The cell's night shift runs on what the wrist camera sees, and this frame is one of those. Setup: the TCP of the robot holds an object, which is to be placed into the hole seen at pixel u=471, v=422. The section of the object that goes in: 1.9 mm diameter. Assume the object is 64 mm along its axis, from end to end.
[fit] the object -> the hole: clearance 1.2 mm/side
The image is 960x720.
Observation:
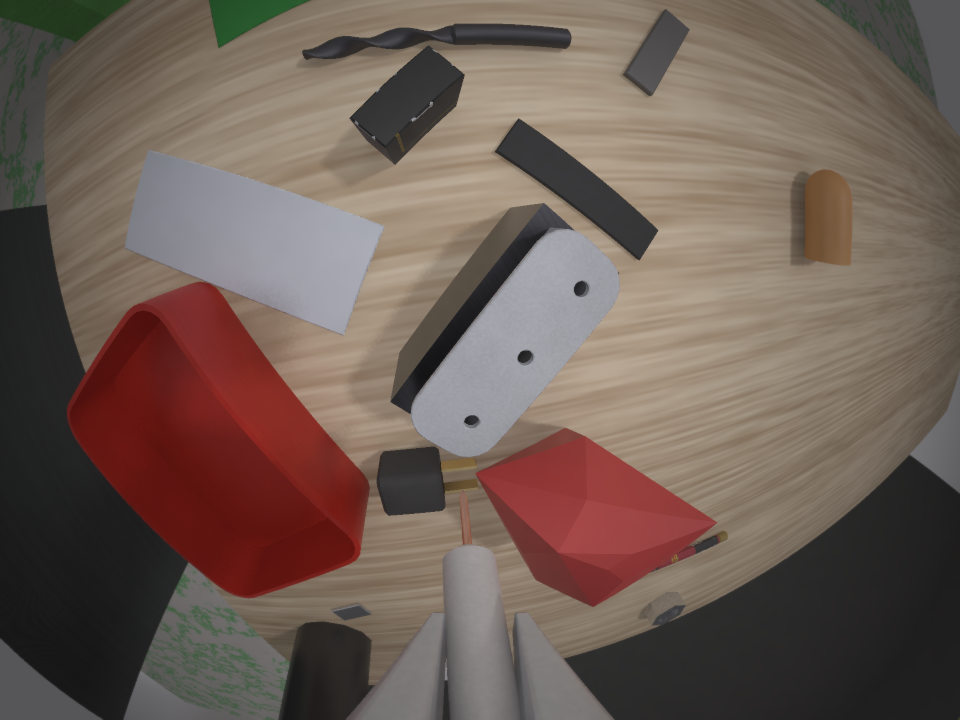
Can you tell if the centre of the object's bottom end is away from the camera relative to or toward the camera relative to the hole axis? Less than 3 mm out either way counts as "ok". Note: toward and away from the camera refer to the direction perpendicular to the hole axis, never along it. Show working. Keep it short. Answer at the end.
Tip at (462, 489), hole at (471, 422)
Gap along the axis ≈ 19.8 mm
Pushed straight in, it lands at (455, 444)
Its miss has a component of 18.4 px away from the camera
Scale that way ≈ 3.0 px/mm
Offset = 18.4 / 3.0 = 6.1 mm
Answer: Away
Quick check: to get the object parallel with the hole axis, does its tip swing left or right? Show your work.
Tip at (462, 489)
50 mm back along its center line: (483, 697)
If it were straight, that would be at (497, 693)
The difference has a component of 14.4 px left
At about 6.75 px/mm, that's 14.4 / 6.75 = 2.1 mm
Its rear end leans asin(2.1 / 50) = 2° that way, so its tip points right
Answer: Left
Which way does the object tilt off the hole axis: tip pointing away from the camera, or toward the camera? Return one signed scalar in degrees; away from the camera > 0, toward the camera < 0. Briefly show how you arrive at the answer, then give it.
If it were straight, the object would be seen about 41° from end-on
It's seen about 43° from end-on
Its rear end leans 43 - 41 = 2° away from the camera, so its tip points toward the camera
Answer: -2
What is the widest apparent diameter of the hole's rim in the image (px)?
15 px
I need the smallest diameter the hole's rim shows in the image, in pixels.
13 px
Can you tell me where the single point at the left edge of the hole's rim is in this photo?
(464, 423)
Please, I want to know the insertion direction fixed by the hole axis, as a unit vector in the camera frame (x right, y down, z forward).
[-0.13, -0.36, 0.92]
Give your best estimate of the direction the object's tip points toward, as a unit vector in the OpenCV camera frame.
[-0.09, -0.38, 0.92]
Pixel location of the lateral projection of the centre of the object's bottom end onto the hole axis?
(481, 465)
